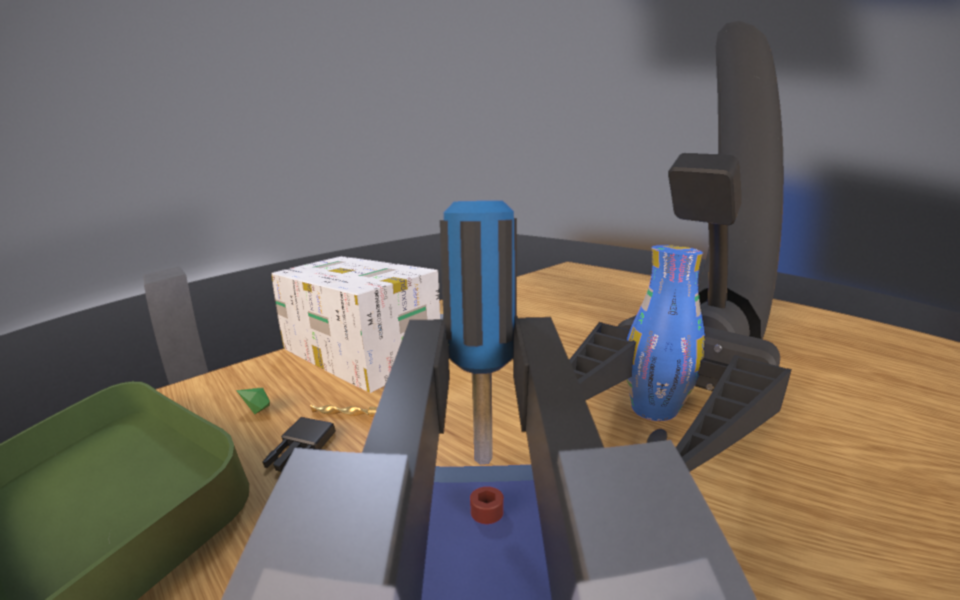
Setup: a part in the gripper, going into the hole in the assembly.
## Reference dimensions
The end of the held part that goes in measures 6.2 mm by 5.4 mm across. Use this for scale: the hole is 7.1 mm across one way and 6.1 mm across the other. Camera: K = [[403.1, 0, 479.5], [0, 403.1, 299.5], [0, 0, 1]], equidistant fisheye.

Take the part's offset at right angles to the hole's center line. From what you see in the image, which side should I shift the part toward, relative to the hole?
The right
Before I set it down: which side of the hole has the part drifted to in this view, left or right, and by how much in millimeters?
Left, 1 millimeter
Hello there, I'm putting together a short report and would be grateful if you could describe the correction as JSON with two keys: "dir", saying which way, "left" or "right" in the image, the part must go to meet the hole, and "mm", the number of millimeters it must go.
{"dir": "right", "mm": 1}
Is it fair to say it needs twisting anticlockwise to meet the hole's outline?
Yes
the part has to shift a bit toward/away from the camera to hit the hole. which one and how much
toward, 3 mm
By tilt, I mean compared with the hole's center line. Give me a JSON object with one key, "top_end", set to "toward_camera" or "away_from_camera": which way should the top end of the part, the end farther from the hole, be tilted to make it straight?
{"top_end": "toward_camera"}
